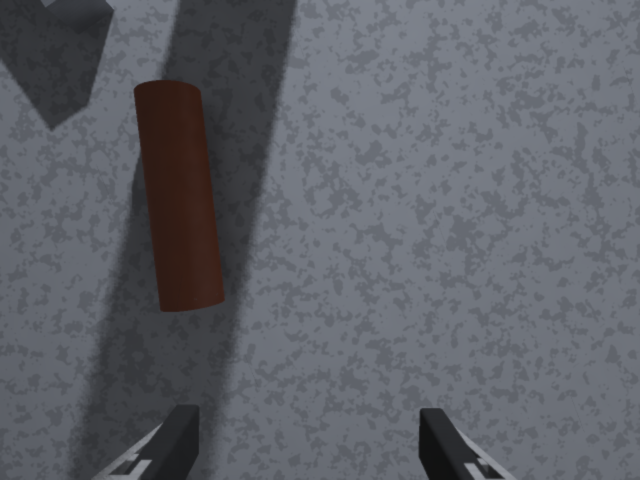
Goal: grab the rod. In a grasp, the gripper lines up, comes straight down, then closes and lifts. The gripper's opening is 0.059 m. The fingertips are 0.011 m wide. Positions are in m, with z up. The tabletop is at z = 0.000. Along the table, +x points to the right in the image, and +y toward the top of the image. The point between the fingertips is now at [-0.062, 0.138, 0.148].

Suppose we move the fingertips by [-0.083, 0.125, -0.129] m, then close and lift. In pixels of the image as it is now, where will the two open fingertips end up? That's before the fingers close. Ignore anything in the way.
[125, 109] and [223, 112]

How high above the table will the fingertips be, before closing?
0.019 m

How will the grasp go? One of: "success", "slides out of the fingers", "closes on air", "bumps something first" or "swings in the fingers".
success

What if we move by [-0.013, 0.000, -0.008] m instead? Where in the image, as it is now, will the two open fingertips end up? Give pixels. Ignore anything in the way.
[161, 414] and [364, 417]

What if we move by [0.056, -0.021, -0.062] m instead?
[371, 398] and [504, 400]

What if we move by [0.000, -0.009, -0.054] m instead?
[240, 380] and [382, 382]

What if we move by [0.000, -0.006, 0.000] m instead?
[199, 450] and [418, 453]

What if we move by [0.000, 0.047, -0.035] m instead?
[228, 246] and [392, 249]

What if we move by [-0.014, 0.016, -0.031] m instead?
[184, 335] and [353, 338]

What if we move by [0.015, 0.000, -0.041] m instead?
[272, 370] and [426, 372]
